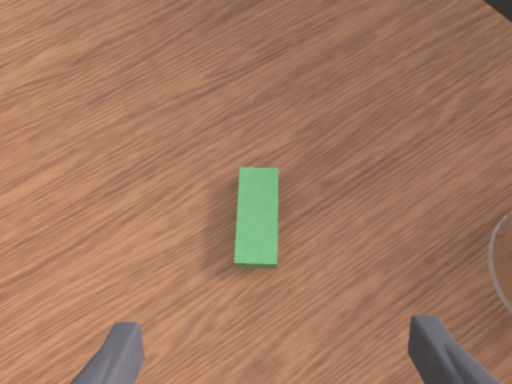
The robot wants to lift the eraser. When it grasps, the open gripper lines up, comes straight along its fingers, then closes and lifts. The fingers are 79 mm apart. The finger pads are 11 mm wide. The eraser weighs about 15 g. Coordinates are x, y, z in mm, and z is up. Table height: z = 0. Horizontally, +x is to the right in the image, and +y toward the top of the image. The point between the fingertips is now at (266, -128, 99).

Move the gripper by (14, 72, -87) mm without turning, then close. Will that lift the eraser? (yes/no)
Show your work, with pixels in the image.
Open fingertips: (226, 212) and (361, 209)
Their height above the table: 12 mm
Way in: clear.
The fingers overlap it by 6 mm from their tips.
Width at the pads: 24 mm
Once gripped, the pads press on it head-on.
Weight: about 15 g
Center of mass: (257, 216)
The pads can hold that.
Answer: yes
